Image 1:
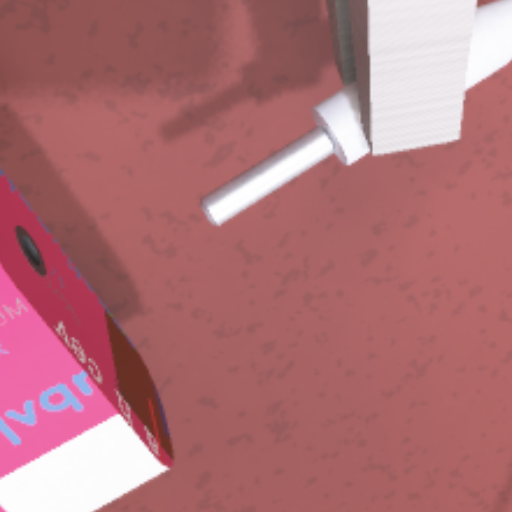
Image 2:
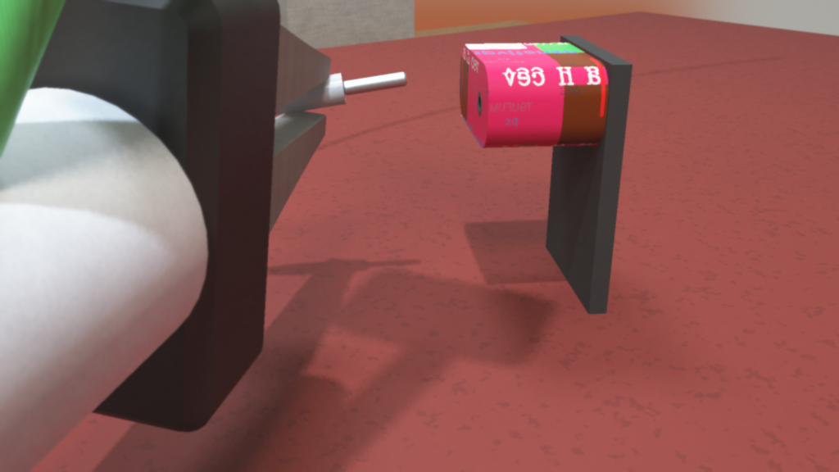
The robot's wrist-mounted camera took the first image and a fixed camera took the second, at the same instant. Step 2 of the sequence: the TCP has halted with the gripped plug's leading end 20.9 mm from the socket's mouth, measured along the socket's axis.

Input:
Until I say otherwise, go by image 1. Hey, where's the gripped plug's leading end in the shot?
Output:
(205, 214)
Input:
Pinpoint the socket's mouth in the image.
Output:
(30, 250)
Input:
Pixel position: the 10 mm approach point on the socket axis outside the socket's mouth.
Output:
(106, 212)
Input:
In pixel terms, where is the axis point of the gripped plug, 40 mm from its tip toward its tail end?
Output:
(469, 49)
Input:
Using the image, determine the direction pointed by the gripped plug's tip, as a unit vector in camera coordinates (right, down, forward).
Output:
[-0.81, 0.52, -0.27]
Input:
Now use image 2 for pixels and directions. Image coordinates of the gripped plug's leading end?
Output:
(406, 78)
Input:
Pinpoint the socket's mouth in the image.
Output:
(479, 103)
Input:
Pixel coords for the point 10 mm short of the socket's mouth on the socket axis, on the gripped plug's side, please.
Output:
(445, 104)
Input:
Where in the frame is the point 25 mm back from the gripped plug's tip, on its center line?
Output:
(318, 92)
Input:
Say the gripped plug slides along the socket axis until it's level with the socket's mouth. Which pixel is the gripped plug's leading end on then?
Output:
(479, 77)
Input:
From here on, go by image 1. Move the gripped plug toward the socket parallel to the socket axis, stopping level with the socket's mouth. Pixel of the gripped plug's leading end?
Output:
(45, 298)
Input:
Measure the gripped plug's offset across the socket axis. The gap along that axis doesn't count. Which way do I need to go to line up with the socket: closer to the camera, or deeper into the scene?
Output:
Deeper into the scene.
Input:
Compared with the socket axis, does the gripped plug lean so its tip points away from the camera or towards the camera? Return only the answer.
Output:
Towards
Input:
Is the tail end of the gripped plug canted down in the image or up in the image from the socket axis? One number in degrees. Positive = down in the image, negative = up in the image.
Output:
-4.4
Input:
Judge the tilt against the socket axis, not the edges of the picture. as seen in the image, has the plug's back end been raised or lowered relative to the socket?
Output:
it's been raised.
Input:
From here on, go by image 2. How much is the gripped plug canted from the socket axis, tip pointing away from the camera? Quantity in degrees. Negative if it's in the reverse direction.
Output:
-1.9
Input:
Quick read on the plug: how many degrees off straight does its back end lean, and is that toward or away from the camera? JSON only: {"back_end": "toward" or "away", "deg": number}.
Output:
{"back_end": "away", "deg": 1.9}
